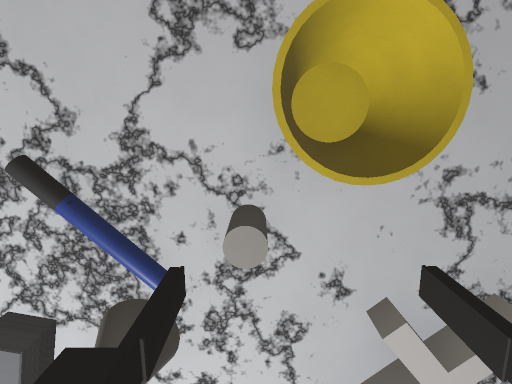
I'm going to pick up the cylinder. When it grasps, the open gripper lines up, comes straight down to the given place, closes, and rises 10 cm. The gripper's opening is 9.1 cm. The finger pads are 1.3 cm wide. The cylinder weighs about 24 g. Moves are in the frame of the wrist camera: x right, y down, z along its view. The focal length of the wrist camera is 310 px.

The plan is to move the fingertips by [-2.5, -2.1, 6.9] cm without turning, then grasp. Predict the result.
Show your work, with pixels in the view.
Open fingertips: [169, 214] and [318, 213]
Their height above the table: 3.3 cm
Way in: clear.
The fingers overlap it by 1.9 cm from their tips.
They meet a corner or a slope.
That's too steep for friction to hold.
Answer: It slips out as the fingers close.
